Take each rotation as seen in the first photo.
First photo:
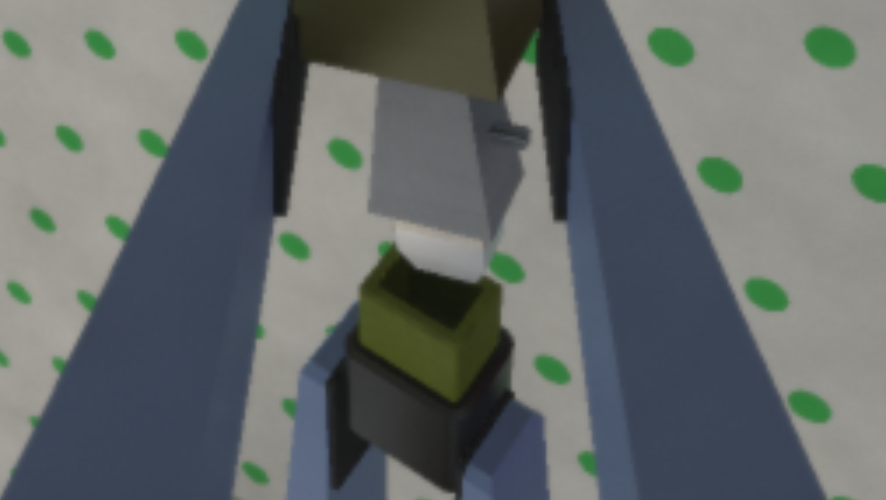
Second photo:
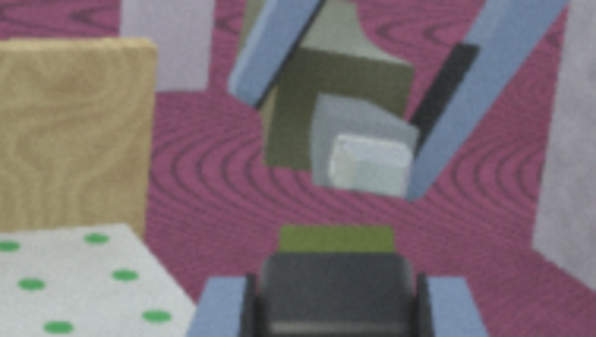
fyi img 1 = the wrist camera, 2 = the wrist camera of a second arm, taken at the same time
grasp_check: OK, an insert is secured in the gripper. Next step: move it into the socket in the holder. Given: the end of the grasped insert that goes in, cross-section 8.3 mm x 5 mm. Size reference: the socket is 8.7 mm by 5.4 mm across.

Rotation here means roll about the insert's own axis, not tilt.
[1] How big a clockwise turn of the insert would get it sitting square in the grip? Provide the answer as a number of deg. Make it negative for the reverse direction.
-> -21.4
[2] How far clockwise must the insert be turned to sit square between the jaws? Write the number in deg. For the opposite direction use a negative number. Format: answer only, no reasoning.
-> -21.4
